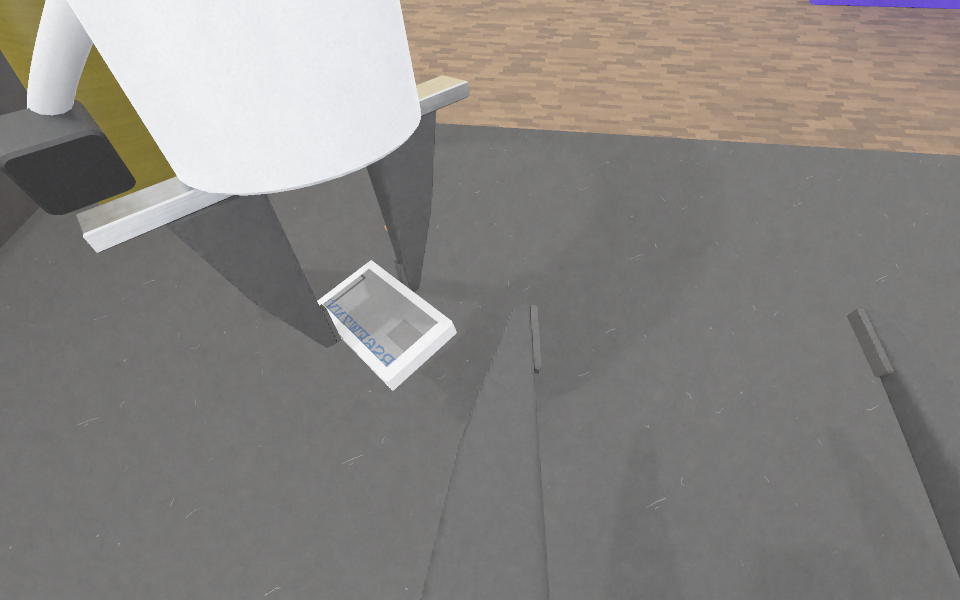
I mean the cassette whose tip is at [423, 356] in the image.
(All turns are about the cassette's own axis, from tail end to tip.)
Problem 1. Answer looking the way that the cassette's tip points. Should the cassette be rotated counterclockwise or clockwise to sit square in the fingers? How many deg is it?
Counterclockwise, 9 degrees
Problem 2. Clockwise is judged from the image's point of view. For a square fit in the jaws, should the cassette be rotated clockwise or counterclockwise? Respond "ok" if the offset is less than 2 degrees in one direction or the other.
Clockwise
